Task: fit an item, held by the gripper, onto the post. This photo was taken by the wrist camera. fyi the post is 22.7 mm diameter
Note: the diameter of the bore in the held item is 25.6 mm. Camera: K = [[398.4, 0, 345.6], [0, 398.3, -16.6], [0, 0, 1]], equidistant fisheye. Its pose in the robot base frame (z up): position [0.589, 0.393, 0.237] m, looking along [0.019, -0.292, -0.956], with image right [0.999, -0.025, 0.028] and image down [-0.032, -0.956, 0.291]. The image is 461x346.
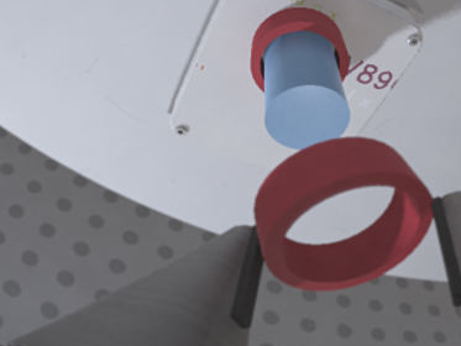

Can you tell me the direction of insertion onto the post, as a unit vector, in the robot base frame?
[-0.14, 0.09, -0.99]
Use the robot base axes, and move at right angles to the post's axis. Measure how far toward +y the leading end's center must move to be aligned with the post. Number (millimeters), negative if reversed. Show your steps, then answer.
Move to the right ≈ -2.8 mm, along [0.99, 0.06, -0.14]
Move away from the viewer ≈ 5.2 mm, along [0.05, -0.99, -0.09]
y: -2.8 × 0.06 + 5.2 × -0.99 = -5.3 mm
Final answer: -5.3
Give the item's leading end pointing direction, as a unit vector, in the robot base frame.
[-0.31, -0.05, -0.95]
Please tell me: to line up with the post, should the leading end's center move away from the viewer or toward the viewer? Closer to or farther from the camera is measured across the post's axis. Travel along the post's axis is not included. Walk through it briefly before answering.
Leading end at (334, 201), post at (307, 119)
Gap along the axis ≈ 31.7 mm
Pushed straight on, it lands at (315, 103)
Its miss has a component of 15.3 px toward the viewer
Scale that way ≈ 2.92 px/mm
Offset = 15.3 / 2.92 = 5.2 mm
Final answer: away
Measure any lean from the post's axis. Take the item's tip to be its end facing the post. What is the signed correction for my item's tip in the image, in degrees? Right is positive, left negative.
10°
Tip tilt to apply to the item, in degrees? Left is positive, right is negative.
-10°
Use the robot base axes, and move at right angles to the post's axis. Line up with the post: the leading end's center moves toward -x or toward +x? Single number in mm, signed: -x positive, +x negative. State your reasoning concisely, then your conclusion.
Move to the right ≈ -2.8 mm, along [0.99, 0.06, -0.14]
Move away from the viewer ≈ 5.2 mm, along [0.05, -0.99, -0.09]
x: -2.8 × 0.99 + 5.2 × 0.05 = -2.5 mm
Final answer: 2.5
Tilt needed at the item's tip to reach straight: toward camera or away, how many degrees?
Toward, 7°
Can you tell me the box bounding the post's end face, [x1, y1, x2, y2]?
[264, 85, 350, 149]
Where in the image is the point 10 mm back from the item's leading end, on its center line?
(352, 236)
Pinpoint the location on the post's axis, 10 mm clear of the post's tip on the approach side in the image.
(311, 146)
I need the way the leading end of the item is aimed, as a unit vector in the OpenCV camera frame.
[-0.33, -0.22, 0.92]
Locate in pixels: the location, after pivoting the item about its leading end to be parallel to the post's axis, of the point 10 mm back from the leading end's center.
(343, 243)
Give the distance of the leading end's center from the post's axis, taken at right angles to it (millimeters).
5.9 mm
